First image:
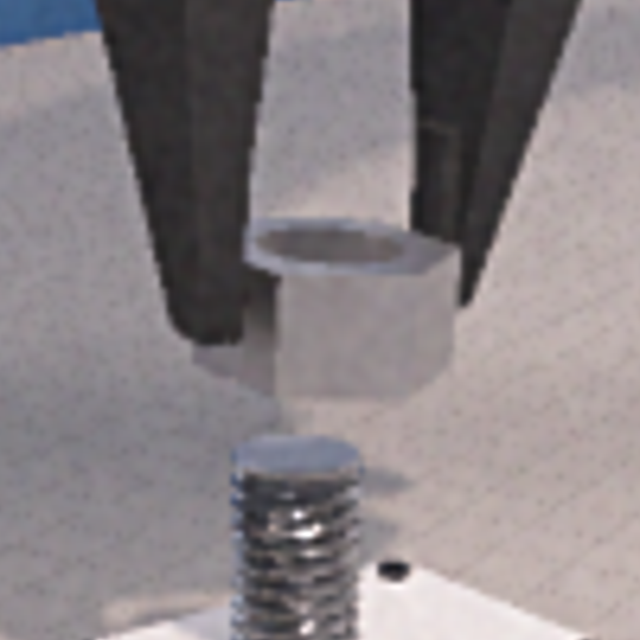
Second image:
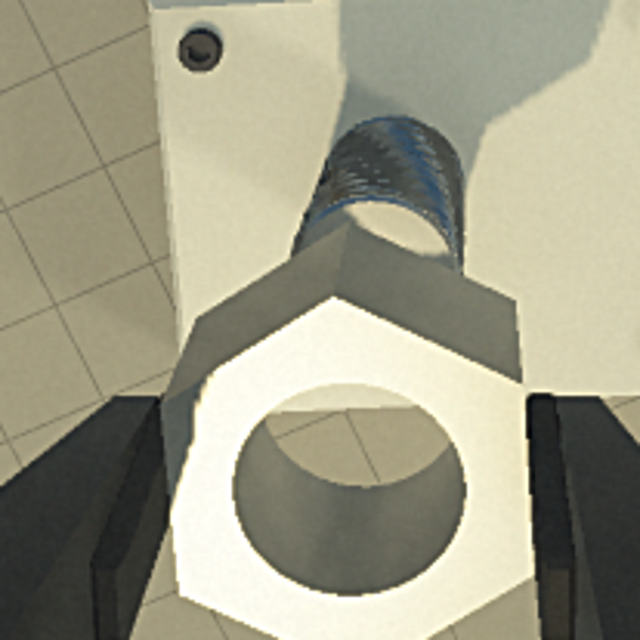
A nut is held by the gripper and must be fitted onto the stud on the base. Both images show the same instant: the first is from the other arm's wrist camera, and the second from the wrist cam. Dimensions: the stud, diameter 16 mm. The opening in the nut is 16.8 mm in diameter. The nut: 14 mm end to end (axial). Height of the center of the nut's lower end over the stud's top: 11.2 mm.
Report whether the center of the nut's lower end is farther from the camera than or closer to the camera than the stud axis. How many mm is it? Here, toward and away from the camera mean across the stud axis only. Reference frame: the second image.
4.8 mm farther

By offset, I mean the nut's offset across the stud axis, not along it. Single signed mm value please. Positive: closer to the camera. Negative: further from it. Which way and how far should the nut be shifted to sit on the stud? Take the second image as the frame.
4.8

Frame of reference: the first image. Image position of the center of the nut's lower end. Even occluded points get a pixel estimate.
[323, 366]

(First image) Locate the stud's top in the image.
[297, 451]

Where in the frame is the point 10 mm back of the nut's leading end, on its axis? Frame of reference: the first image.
[328, 278]

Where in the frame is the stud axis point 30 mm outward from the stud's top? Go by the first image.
[300, 189]

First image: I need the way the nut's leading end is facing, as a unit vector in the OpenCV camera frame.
[-0.05, 0.89, 0.46]

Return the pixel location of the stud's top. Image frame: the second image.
[374, 280]

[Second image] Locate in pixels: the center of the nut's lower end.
[362, 392]

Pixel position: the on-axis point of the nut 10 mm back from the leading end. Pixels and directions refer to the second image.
[353, 462]

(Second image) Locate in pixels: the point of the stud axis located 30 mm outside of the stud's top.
[337, 456]

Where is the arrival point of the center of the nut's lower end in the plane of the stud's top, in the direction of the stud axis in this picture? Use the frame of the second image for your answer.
[373, 332]

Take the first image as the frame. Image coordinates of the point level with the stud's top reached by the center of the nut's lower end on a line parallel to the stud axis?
[321, 462]

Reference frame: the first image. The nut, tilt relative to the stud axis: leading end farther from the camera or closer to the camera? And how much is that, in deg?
2 degrees farther

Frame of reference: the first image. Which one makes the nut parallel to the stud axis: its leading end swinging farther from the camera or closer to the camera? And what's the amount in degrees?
2 degrees closer

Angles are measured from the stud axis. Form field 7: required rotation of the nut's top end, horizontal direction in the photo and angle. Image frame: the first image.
Left, 2°
